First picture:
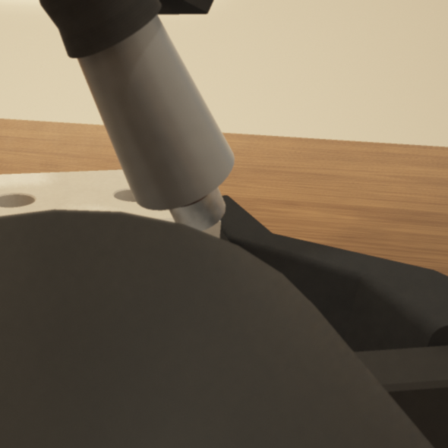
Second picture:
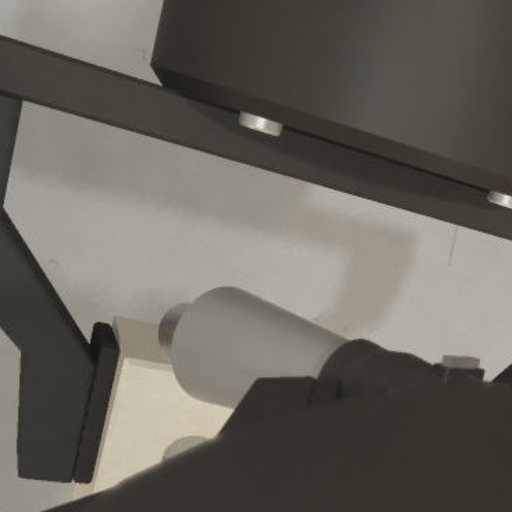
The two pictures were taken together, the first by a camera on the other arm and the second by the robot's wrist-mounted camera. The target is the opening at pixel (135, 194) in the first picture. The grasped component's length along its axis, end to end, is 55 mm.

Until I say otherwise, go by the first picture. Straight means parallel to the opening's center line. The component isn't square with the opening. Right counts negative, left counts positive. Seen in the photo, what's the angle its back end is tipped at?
24°
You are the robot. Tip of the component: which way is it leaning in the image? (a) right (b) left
a
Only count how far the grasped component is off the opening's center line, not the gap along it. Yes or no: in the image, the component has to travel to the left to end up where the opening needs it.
Yes
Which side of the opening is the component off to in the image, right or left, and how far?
Right, 10 mm
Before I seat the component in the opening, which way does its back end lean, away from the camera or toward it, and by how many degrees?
Toward the camera, by 18 degrees.
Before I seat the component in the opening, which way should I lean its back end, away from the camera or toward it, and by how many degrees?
Away from the camera, by 18 degrees.
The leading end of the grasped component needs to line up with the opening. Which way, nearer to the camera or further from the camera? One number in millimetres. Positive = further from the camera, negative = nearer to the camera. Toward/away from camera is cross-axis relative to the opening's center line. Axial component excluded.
16
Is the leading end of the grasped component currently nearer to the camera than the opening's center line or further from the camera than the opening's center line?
Nearer
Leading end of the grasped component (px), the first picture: x=201, y=215
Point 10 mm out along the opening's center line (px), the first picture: x=136, y=136
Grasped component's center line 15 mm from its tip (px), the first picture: x=158, y=125
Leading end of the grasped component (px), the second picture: x=182, y=330
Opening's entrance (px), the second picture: x=191, y=461
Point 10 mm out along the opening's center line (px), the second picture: x=204, y=498
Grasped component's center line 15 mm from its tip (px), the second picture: x=268, y=361
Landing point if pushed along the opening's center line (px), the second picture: x=179, y=323
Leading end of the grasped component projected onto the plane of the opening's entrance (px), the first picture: x=199, y=233
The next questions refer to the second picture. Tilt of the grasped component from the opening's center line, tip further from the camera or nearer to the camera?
Nearer
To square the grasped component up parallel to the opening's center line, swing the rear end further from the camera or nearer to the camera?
Nearer
